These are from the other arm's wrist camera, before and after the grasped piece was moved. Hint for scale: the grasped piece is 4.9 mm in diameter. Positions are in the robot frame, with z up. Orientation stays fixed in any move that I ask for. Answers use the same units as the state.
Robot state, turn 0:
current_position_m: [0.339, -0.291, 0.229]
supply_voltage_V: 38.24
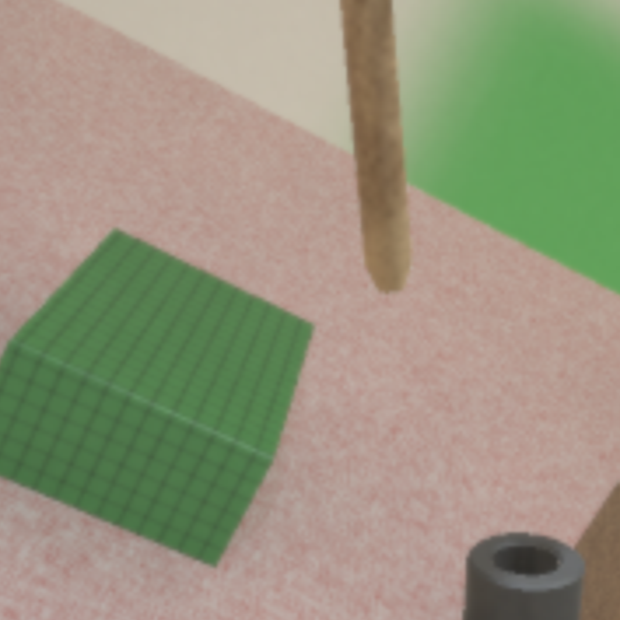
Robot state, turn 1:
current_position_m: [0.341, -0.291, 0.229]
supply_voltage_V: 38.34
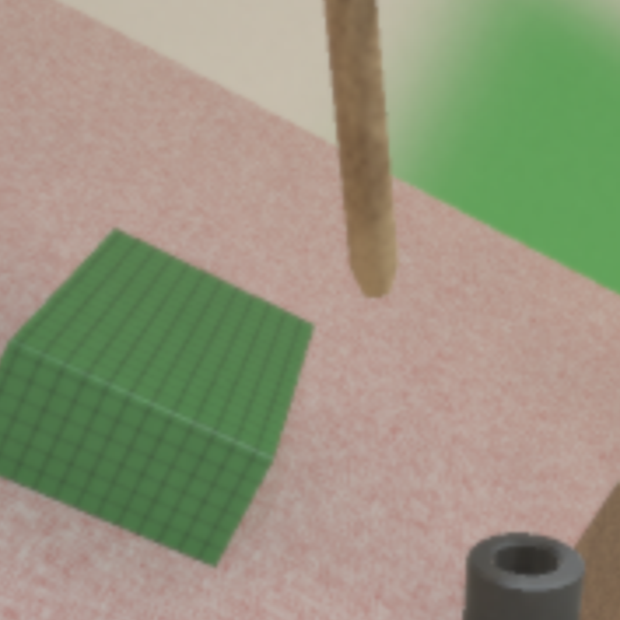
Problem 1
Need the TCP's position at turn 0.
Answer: [0.339, -0.291, 0.229]

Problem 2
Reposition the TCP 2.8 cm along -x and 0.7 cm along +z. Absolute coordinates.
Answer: [0.313, -0.291, 0.236]
